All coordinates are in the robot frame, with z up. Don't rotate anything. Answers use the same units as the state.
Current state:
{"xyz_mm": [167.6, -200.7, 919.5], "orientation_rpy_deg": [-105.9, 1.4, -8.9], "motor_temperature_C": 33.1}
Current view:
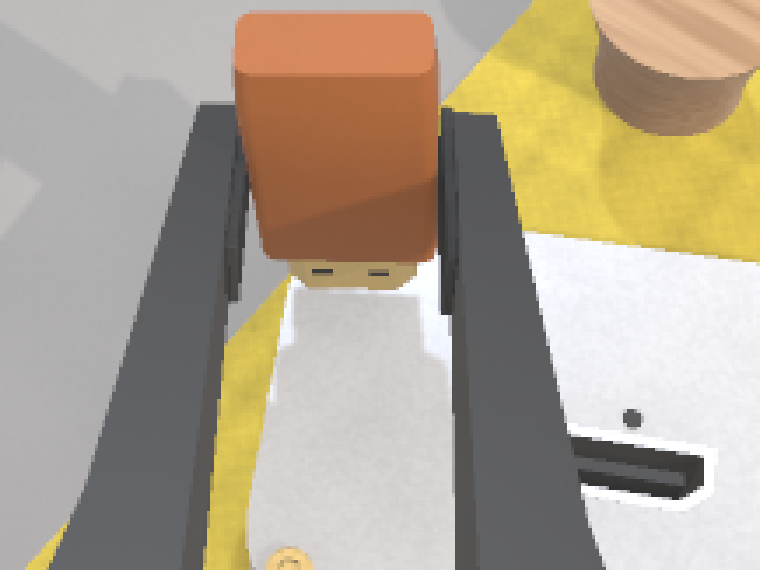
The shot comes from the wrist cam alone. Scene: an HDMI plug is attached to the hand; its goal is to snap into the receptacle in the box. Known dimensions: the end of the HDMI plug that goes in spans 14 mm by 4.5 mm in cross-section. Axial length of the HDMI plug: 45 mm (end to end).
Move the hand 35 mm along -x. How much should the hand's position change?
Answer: [-35.0, 0.0, 0.0]

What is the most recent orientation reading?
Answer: [-105.9, 1.4, -8.9]
